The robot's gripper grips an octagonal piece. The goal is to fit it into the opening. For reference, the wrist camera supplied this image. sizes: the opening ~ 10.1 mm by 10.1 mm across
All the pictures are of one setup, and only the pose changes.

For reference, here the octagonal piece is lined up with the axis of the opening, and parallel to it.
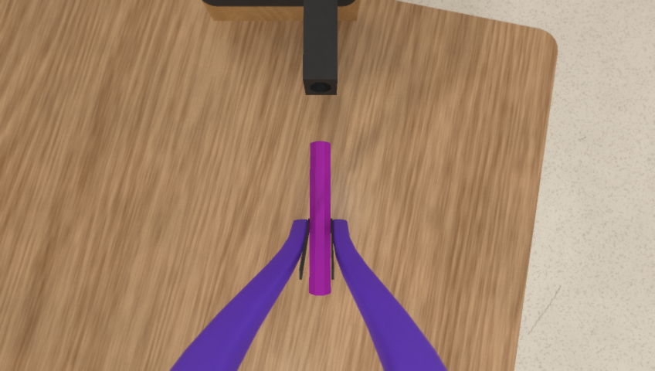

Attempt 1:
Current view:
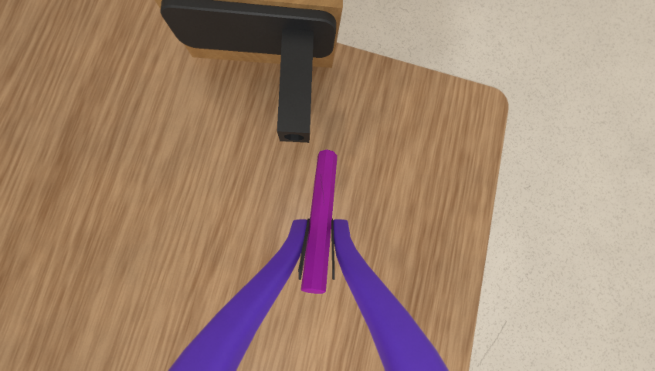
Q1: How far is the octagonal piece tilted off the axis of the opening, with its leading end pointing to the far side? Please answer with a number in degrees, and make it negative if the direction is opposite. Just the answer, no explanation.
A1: 21
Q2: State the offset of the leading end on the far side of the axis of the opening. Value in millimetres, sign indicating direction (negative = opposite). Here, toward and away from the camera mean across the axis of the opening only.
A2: 3
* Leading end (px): x=327, y=154
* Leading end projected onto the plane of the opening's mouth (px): x=327, y=140

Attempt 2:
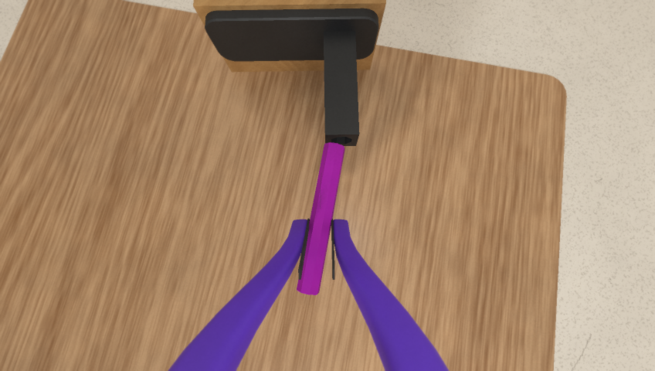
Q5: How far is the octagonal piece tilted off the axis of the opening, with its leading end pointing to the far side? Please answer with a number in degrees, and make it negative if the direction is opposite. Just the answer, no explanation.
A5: -1
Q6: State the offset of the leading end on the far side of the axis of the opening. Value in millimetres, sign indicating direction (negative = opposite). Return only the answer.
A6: -3
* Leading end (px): x=334, y=145
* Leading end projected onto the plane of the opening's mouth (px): x=334, y=139

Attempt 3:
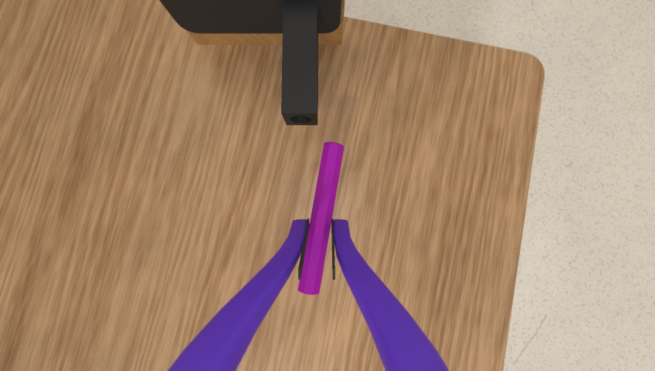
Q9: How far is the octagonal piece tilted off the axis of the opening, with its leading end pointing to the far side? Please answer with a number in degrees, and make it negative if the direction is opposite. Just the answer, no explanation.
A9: -1
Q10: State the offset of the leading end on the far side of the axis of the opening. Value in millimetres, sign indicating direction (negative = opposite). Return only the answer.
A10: -1
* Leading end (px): x=334, y=144
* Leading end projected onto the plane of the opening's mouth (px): x=334, y=119

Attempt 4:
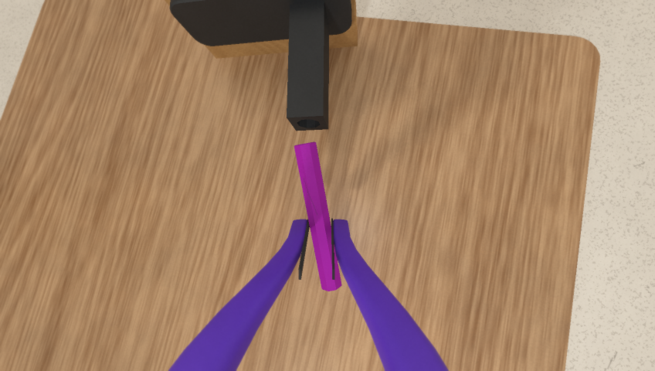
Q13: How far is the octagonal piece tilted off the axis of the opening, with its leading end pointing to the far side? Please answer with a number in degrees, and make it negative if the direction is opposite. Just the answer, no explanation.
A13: -17
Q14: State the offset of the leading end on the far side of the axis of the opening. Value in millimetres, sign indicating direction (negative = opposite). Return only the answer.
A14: -2
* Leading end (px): x=305, y=143
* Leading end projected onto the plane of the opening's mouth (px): x=305, y=121

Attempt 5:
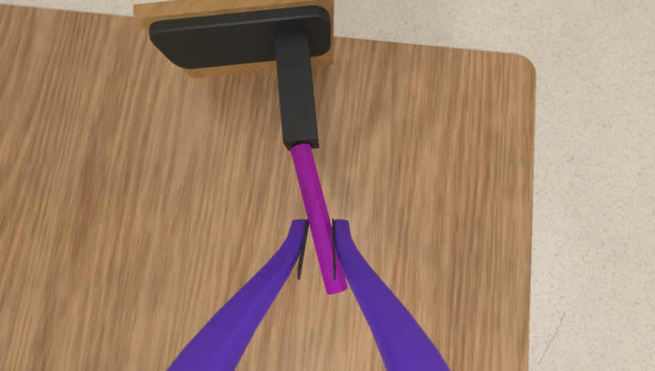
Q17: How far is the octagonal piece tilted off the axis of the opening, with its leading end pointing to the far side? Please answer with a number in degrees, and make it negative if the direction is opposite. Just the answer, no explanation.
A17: 2
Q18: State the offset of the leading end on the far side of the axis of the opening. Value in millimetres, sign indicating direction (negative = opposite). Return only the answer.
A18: -1
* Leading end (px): x=300, y=147
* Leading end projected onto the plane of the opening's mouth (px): x=300, y=144
